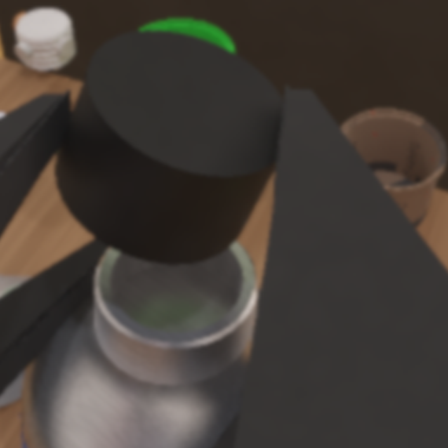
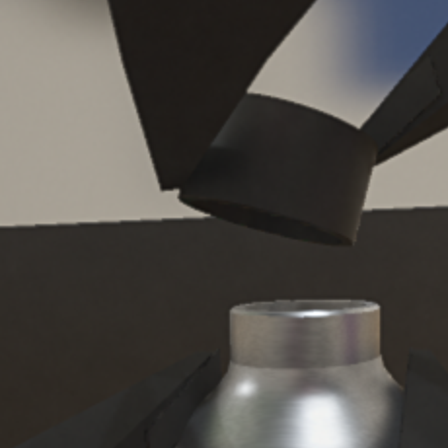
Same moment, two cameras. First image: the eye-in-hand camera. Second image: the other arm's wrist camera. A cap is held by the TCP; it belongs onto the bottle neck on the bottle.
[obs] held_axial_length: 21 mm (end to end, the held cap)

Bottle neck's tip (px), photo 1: (177, 276)
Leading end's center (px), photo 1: (154, 183)
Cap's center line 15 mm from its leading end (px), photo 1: (181, 121)
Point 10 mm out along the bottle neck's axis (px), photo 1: (180, 236)
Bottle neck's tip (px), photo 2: (306, 305)
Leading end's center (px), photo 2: (267, 223)
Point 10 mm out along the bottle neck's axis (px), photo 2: (305, 255)
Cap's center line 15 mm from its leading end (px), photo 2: (286, 153)
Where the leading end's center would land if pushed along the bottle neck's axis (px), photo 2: (268, 305)
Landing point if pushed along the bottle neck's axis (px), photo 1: (150, 250)
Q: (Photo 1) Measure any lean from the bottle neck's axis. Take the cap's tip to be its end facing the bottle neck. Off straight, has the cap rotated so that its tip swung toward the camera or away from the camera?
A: Away from the camera
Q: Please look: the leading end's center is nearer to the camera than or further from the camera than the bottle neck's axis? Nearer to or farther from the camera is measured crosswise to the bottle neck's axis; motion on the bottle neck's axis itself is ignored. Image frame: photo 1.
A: Further
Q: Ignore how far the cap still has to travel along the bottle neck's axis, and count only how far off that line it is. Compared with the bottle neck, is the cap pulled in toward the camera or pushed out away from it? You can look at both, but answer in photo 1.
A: Pushed out
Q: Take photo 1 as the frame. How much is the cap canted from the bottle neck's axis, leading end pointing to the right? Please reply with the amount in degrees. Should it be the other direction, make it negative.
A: -16
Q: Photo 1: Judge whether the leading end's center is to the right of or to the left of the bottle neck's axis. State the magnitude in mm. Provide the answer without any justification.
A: 5.1 mm left
